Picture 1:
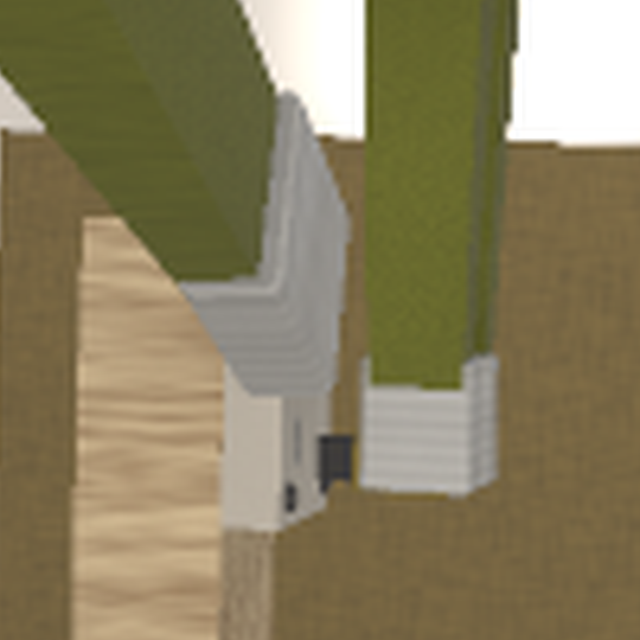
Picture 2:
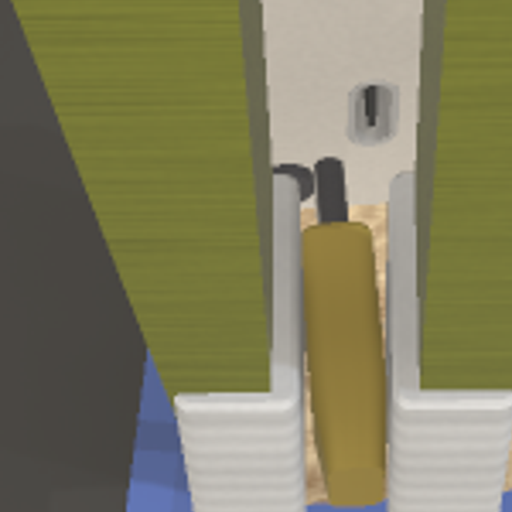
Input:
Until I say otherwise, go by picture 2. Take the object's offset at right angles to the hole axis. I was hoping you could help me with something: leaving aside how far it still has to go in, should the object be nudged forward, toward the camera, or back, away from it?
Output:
forward
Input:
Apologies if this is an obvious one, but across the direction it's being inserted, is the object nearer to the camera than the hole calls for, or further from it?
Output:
further
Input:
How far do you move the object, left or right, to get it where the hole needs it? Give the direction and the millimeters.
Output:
4.3 mm right
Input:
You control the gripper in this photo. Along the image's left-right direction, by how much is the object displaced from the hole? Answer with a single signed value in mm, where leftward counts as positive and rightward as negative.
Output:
+4.3 mm
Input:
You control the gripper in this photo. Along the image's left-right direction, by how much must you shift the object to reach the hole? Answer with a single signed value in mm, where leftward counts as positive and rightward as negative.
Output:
-4.3 mm
